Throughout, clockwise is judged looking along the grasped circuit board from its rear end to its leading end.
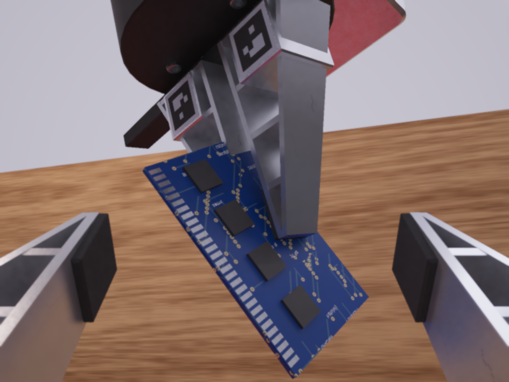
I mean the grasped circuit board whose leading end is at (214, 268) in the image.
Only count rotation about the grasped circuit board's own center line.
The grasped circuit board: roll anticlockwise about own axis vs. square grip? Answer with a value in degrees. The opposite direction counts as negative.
-13
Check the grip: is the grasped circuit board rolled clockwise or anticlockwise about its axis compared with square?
clockwise
